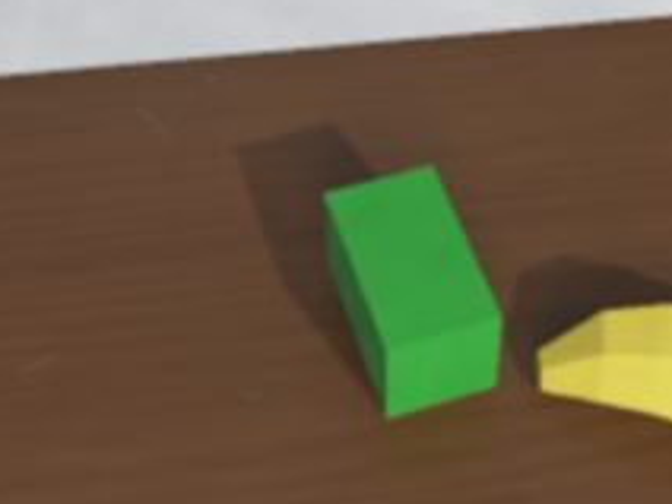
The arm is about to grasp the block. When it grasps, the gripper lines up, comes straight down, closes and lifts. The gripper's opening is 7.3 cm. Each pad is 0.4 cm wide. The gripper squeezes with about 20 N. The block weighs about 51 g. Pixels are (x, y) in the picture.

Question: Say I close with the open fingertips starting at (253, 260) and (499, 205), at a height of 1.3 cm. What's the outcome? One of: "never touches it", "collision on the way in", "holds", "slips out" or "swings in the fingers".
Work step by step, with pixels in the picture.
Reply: Way in: clear.
The fingers overlap it by 2.1 cm from their tips.
Width at the pads: 3.1 cm
Once gripped, the pads press on it head-on.
Weight: about 51 g
Center of mass: (409, 290), 2.6 cm horizontally from the middle of where it's gripped
The pads can hold that.
Answer: holds
